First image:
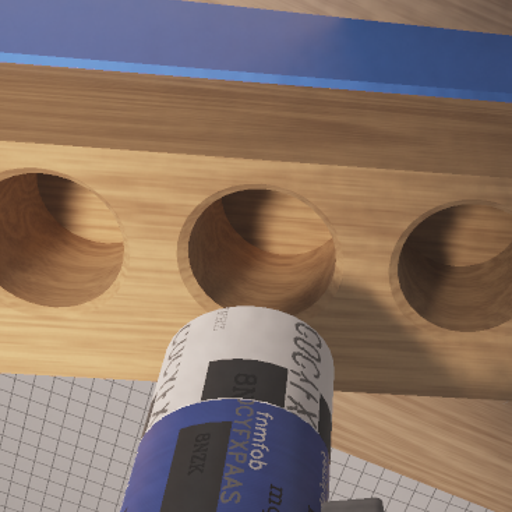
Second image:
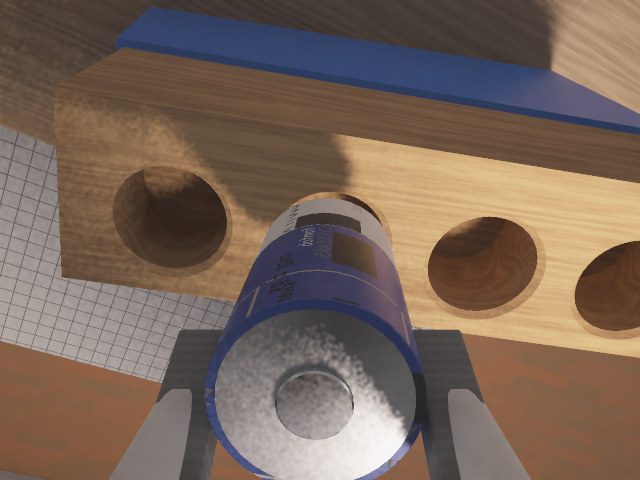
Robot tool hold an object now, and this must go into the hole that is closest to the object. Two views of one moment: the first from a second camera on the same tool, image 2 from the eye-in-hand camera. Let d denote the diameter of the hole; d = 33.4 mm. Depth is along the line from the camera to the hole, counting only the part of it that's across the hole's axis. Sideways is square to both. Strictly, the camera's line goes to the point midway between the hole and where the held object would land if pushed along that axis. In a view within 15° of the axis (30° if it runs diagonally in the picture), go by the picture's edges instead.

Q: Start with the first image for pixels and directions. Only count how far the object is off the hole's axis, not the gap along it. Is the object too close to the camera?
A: No.
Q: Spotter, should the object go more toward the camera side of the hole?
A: Yes
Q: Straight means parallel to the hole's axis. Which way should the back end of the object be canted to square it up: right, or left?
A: It should be canted left.
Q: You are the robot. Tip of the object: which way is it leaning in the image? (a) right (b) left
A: b
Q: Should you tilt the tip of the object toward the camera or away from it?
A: away
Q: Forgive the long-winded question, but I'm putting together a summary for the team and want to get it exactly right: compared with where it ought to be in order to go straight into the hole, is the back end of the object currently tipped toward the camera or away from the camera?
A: Away
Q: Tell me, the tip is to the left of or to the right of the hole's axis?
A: right
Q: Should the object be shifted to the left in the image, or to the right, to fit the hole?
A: It should be shifted to the left.
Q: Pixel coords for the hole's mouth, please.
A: (260,260)
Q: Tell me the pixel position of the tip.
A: (250,368)
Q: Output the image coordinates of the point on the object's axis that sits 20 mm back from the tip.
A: (237,449)
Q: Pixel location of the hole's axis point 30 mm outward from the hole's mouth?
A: (232,332)
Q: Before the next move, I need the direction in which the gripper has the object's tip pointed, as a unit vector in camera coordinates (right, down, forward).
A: [-0.09, -0.52, 0.85]
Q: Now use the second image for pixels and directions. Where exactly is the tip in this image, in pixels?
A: (326,262)
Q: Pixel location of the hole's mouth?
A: (329,246)
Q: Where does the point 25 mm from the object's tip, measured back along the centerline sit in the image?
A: (323,303)
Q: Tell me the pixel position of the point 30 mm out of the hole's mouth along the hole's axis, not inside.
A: (331,303)
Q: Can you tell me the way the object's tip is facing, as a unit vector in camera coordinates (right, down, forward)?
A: [0.04, -0.30, 0.95]
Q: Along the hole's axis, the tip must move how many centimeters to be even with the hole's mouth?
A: 2.7 cm
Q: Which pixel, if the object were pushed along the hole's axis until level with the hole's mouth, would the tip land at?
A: (325,215)
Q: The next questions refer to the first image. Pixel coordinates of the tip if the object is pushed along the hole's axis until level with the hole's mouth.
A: (272,299)
